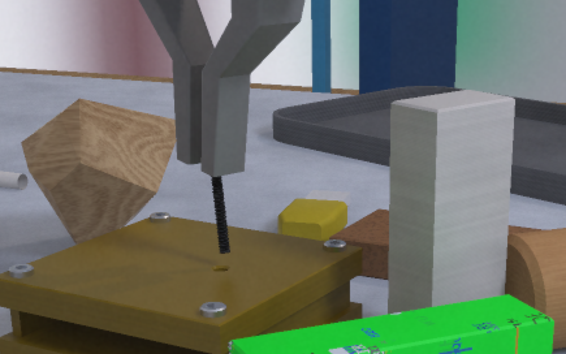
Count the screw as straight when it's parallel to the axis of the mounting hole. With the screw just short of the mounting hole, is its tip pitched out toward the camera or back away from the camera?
Out toward the camera
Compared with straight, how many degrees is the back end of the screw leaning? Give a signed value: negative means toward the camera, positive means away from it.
+6°
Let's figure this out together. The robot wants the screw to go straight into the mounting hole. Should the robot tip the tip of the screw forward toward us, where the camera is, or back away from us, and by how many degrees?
Back away from us, 6 degrees.
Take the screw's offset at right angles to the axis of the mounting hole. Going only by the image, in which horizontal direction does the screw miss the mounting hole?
Rightward
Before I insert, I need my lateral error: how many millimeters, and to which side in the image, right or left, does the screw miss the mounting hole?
1 mm, right
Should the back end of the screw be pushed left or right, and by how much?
Right, 4°
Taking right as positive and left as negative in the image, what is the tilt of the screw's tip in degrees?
4°
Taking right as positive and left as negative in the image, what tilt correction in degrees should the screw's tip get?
-4°
